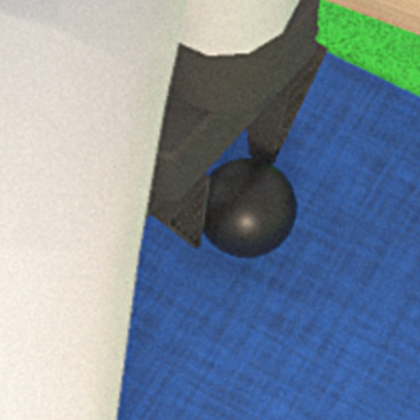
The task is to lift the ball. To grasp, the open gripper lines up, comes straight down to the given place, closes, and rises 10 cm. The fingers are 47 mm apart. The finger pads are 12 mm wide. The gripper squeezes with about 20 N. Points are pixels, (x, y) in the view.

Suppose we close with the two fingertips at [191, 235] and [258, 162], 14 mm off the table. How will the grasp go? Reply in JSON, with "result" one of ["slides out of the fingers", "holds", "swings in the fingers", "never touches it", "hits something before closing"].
{"result": "holds"}
